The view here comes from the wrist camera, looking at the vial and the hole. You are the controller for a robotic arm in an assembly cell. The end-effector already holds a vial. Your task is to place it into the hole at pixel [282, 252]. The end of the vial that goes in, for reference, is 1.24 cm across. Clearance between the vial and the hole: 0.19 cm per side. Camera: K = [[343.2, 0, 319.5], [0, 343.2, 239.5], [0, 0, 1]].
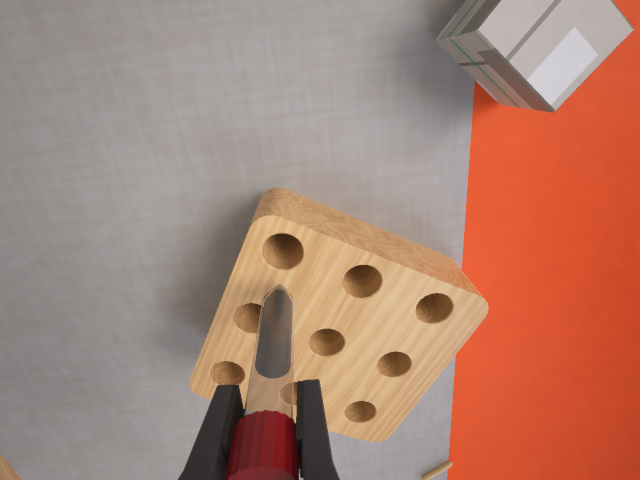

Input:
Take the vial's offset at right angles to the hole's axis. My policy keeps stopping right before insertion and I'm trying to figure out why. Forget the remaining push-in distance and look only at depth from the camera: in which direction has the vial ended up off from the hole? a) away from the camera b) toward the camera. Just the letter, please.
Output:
a
